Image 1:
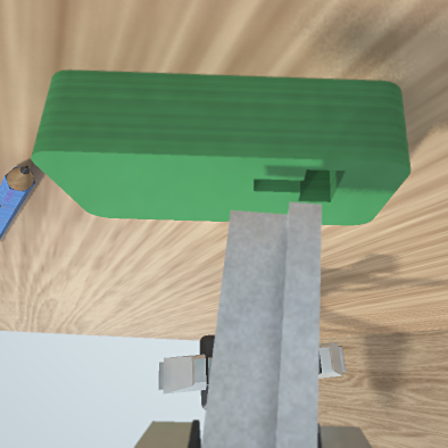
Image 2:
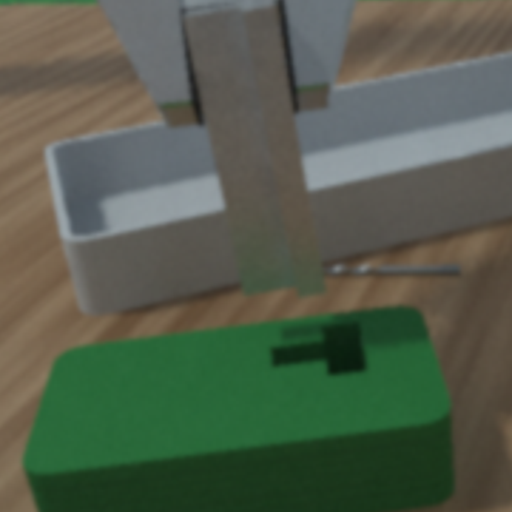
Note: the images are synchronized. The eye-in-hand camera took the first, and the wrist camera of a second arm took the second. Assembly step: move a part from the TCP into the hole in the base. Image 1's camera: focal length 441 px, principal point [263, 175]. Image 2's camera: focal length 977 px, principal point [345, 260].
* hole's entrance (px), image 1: [295, 186]
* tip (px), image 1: [273, 218]
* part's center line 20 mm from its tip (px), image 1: [266, 312]
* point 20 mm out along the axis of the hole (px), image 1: [295, 265]
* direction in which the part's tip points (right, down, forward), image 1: [0.08, -0.88, 0.47]
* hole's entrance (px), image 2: [317, 351]
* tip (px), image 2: [283, 283]
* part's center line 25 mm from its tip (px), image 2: [263, 182]
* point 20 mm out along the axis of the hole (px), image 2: [307, 273]
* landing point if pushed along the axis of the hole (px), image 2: [290, 329]
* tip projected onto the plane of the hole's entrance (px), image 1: [274, 167]
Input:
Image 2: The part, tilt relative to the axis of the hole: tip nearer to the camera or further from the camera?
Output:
nearer
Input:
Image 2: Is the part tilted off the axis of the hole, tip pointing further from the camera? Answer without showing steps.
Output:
no
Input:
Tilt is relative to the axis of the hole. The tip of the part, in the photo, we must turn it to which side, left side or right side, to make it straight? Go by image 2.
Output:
left
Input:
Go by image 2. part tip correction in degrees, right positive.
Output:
-3
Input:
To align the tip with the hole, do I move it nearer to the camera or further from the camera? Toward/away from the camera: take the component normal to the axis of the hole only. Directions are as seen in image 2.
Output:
nearer
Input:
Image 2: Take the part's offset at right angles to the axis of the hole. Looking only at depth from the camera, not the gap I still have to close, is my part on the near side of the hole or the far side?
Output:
It's on the far side.
